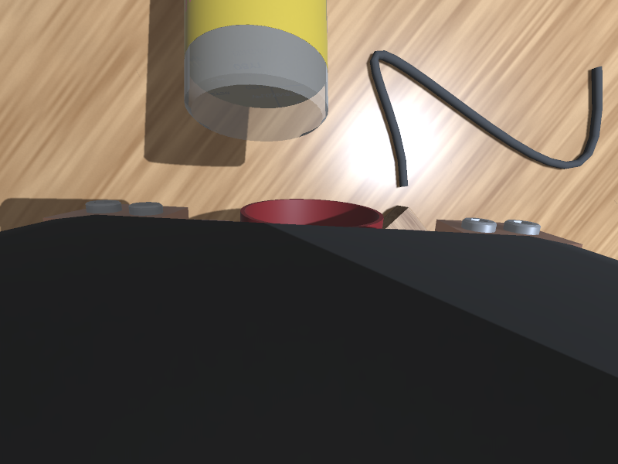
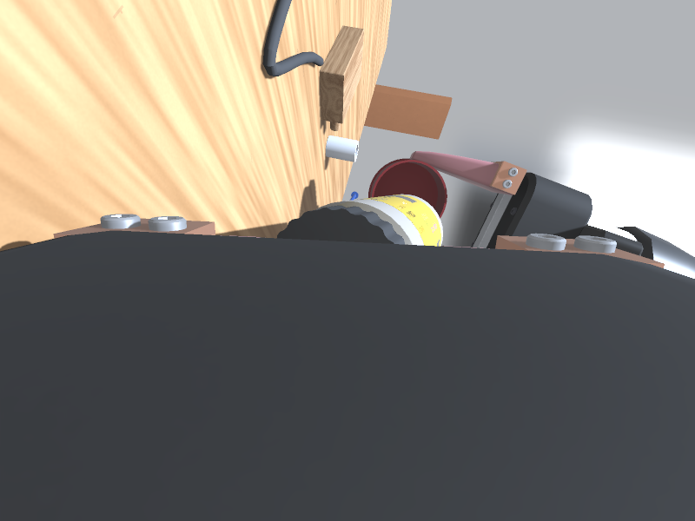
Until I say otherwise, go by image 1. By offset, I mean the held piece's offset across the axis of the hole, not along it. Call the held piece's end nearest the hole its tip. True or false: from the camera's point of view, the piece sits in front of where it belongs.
False
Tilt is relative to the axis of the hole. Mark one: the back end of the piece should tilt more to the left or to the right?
right
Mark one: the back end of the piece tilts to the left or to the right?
left
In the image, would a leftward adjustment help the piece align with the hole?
No
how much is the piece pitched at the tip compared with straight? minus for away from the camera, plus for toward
+18.3°
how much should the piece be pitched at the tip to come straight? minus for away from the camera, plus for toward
-18.3°
